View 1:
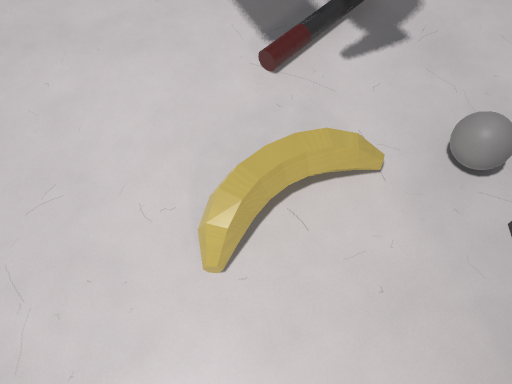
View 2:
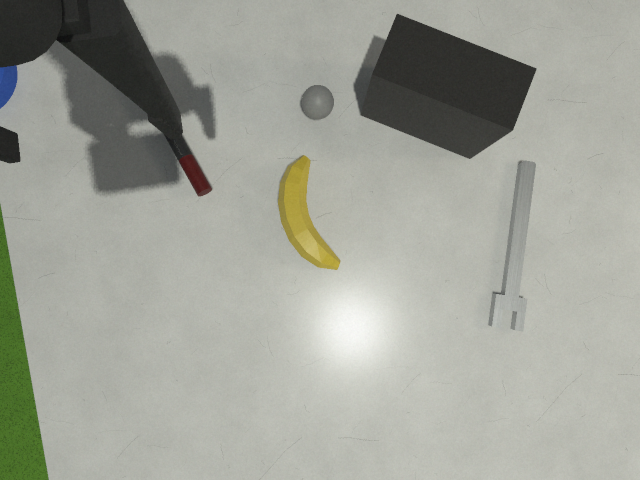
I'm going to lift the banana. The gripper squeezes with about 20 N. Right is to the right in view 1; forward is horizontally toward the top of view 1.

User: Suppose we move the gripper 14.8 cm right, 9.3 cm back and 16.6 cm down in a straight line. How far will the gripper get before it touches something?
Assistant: About 20.6 cm
